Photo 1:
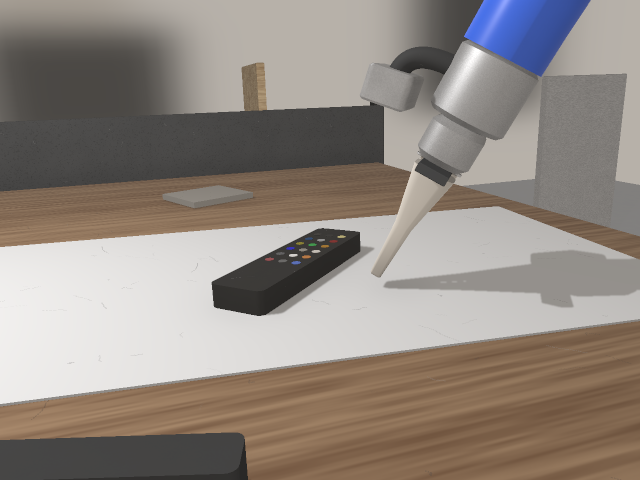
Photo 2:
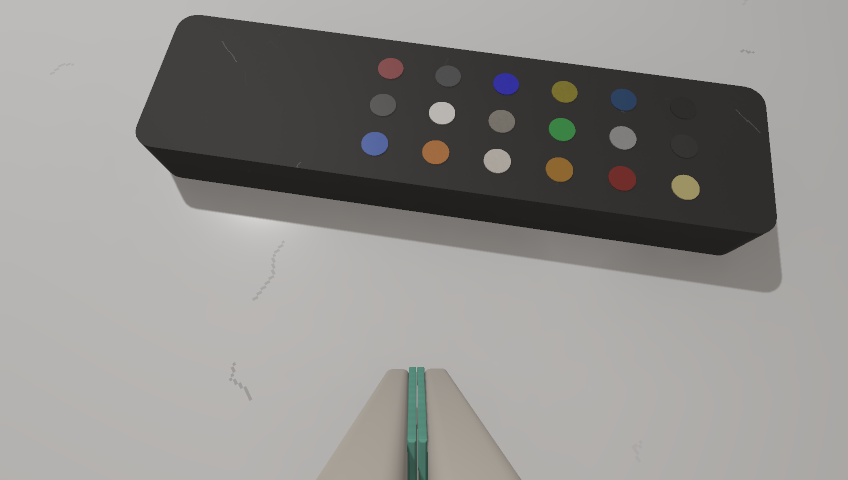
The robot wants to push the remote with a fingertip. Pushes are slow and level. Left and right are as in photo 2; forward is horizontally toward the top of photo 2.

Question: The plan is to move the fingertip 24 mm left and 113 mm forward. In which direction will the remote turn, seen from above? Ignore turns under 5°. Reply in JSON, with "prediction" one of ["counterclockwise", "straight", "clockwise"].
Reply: {"prediction": "clockwise"}

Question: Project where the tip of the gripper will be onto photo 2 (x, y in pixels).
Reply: (339, 5)

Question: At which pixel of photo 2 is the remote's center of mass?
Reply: (454, 133)

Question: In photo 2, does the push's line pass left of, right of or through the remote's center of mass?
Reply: Left of it

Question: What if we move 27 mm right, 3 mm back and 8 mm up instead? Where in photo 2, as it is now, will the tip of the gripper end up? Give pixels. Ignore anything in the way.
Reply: (540, 396)

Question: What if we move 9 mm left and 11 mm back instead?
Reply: (376, 436)
